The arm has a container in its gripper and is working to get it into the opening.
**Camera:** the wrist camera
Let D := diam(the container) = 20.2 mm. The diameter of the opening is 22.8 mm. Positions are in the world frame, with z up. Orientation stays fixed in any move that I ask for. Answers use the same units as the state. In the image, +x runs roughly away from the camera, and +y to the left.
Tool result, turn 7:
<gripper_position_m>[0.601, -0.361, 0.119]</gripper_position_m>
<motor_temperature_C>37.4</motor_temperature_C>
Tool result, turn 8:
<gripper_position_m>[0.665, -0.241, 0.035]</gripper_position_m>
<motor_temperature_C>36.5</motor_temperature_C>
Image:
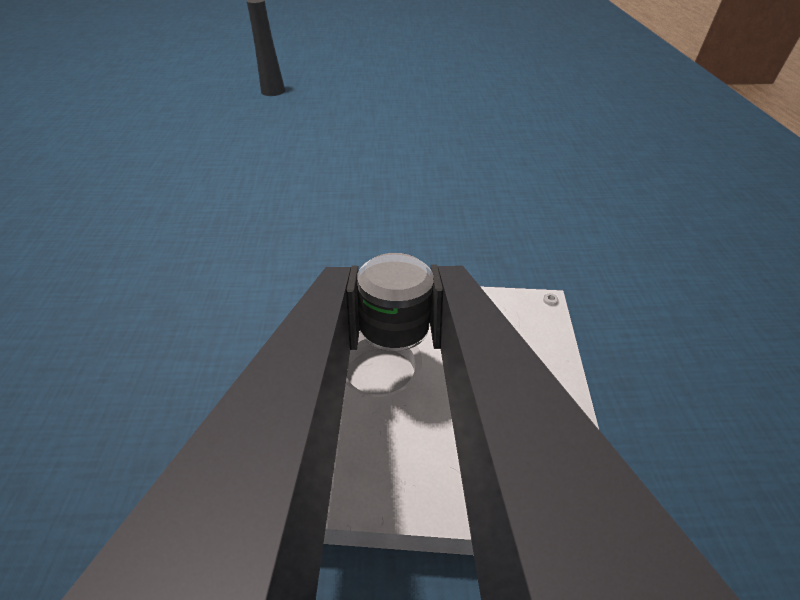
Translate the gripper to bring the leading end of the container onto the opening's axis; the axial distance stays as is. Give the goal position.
[0.665, -0.236, 0.035]
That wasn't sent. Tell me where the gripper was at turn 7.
[0.601, -0.361, 0.119]
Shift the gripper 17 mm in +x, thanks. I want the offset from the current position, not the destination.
[0.017, 0.000, 0.000]
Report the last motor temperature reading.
36.5 C
